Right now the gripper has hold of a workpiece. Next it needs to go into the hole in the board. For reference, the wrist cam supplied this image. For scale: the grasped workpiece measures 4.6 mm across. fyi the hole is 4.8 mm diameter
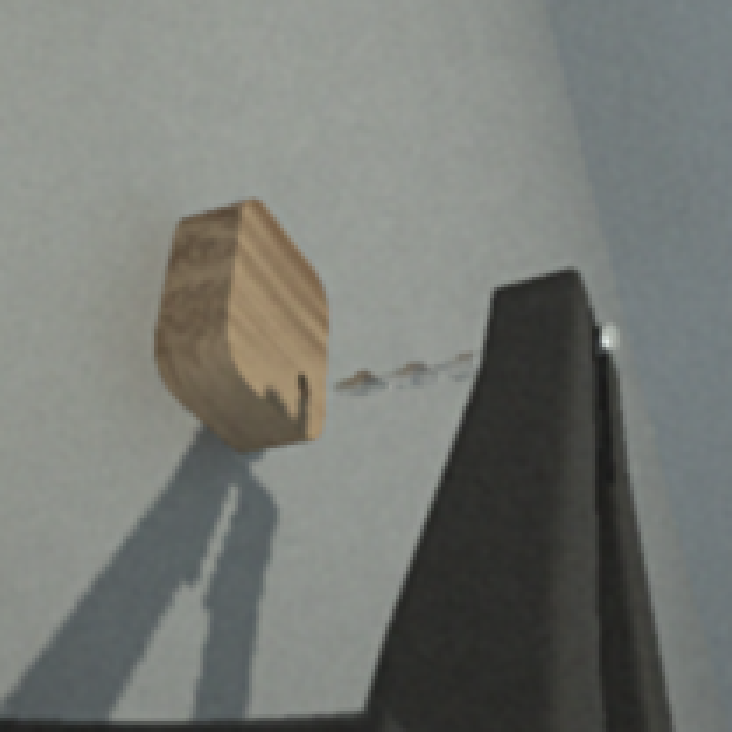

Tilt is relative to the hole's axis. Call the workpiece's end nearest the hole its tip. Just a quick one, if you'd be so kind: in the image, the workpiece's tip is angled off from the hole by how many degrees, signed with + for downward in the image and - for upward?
-2°
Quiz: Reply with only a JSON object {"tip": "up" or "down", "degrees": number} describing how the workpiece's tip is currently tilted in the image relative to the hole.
{"tip": "up", "degrees": 2}
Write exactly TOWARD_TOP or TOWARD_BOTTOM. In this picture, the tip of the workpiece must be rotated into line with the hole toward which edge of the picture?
TOWARD_BOTTOM
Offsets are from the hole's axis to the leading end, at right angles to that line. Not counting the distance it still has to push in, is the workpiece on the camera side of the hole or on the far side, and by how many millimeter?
On the camera side, 3.5 mm.
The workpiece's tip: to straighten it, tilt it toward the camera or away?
Toward, by 21°.
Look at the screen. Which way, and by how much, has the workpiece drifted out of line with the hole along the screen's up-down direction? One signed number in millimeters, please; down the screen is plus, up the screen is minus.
+1.6 mm
